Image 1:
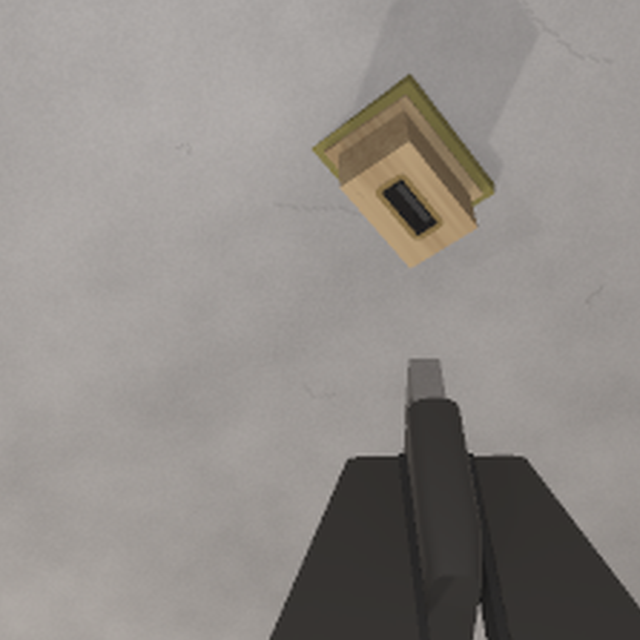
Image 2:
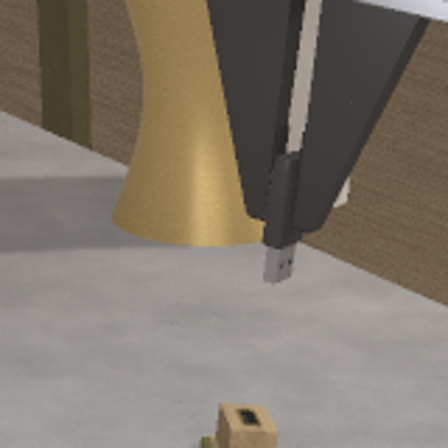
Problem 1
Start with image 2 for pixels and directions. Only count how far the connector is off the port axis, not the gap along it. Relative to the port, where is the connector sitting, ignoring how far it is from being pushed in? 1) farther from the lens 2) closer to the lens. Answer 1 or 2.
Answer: 1

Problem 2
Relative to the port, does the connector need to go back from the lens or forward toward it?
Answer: Forward toward the lens, 1.8 mm.

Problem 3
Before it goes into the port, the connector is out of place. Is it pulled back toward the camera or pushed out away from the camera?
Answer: Pushed out

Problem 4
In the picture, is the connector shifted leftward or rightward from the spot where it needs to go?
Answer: It's shifted rightward.
